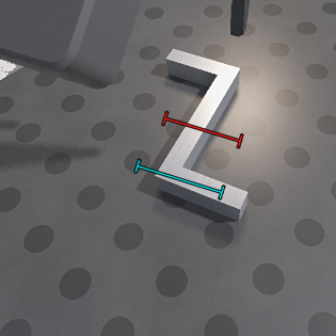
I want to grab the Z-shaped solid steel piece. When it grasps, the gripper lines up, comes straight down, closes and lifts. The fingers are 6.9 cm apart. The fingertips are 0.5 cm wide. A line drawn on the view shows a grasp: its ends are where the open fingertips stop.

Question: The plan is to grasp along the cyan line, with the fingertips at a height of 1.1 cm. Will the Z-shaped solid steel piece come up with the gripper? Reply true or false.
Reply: false
